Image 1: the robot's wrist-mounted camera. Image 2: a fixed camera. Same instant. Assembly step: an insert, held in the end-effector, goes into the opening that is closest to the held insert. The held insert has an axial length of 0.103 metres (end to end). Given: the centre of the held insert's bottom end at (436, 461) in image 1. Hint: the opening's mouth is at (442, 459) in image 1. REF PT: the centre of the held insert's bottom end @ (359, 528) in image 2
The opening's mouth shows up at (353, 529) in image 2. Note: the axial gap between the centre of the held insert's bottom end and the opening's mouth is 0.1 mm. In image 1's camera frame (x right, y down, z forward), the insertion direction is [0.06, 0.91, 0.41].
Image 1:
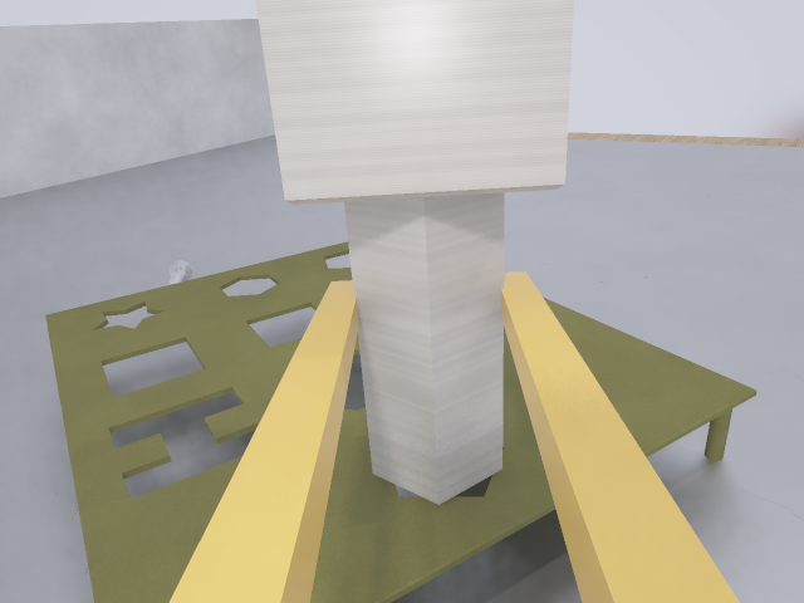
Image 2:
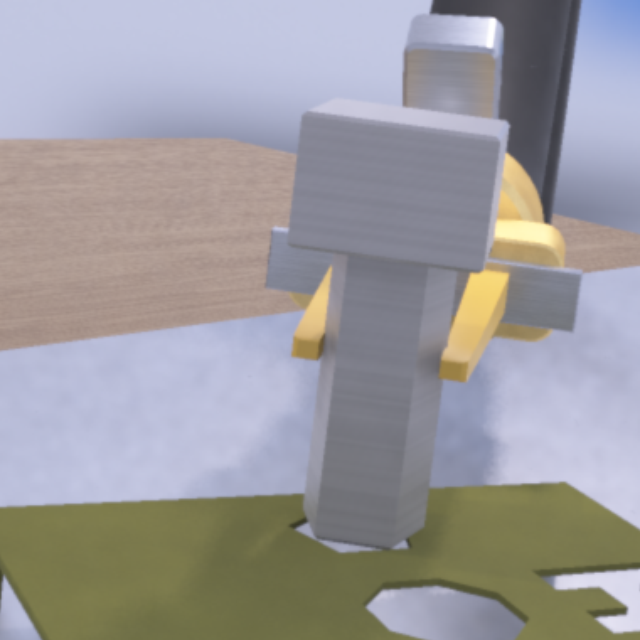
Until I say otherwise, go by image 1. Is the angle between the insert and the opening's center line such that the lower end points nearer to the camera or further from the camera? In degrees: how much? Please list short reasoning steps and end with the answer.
Lower end at (436, 461)
50 mm back along its center line: (427, 270)
If it were straight, that would be at (427, 270)
The difference has a component of 0.0 px further from the camera
At about 1.71 px/mm, that's 0.0 / 1.71 = 0.0 mm
Its tail end leans asin(0.0 / 50) = 0° that way
Answer: 0°
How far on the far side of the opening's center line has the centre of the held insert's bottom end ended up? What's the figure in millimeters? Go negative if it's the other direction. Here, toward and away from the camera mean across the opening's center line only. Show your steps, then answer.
Image 1: lower end at (436, 461), opening at (442, 459)
Image 2: lower end at (359, 528), opening at (353, 529)
Let g be the gap along the axis, d the offset away from image 1's camera, and s the offset to the right in image 1
s ≈ -1.3 mm
In image 1 it looks -0.6 mm out along the axis: 0.78 g + 0.62 d = -0.6
In image 2 it looks 0.5 mm out along the axis: 0.94 g - 0.34 d + 0.04 s = 0.5
Solving: g = 0.2 mm, d = -1.2 mm
Answer: -1.2
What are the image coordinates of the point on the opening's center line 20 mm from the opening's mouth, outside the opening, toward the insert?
(439, 389)
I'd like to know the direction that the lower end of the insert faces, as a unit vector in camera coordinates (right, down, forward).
[0.06, 0.91, 0.41]
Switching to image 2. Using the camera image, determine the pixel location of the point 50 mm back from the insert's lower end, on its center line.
(384, 330)
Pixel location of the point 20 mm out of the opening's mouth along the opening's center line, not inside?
(363, 451)
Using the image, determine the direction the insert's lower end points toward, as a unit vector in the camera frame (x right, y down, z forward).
[-0.13, 0.98, 0.13]
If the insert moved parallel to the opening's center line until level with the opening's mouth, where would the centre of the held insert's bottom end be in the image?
(359, 529)
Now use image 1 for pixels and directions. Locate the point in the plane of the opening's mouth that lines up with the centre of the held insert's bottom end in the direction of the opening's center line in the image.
(436, 462)
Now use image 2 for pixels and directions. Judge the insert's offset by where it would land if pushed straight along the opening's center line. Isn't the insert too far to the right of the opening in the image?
Yes
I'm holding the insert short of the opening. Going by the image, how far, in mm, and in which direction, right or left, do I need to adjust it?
1.5 mm, left
